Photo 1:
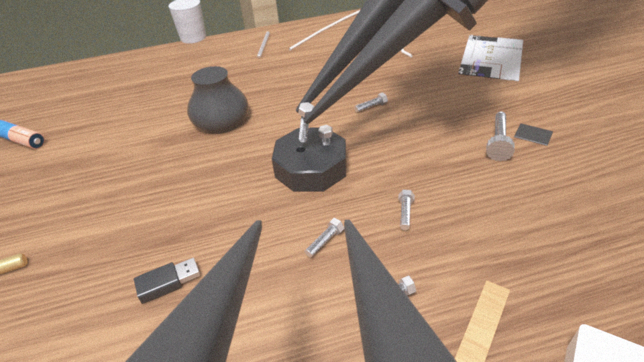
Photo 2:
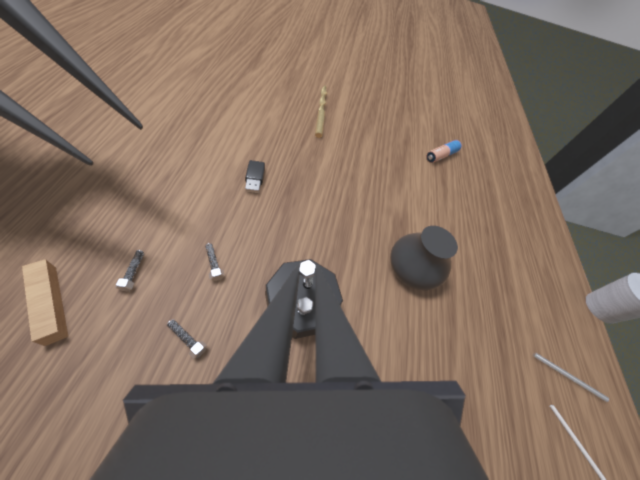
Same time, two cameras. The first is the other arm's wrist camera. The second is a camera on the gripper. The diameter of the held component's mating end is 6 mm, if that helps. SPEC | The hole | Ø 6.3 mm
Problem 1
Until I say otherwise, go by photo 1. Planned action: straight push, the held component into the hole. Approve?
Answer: Not yet. Tilt the held component's back end 10 degrees left and 7 degrees away from the camera, pivoting on its tip. Move the held component 2 mm left and 1 mm toward the camera. Then guide it straight in.
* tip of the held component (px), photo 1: (302, 139)
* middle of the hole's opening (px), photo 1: (300, 149)
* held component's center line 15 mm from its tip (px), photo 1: (304, 123)
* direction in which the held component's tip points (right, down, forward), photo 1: [-0.12, 0.66, 0.74]
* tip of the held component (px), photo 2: (308, 283)
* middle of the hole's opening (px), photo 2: (307, 284)
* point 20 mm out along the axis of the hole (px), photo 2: (311, 272)
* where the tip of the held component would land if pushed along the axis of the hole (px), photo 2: (307, 287)
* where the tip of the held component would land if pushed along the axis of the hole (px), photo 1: (304, 148)
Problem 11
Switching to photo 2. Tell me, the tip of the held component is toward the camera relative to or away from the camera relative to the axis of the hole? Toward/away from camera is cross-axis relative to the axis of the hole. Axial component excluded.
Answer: toward
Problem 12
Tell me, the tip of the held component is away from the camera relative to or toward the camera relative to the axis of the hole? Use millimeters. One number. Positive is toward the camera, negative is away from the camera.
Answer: 2
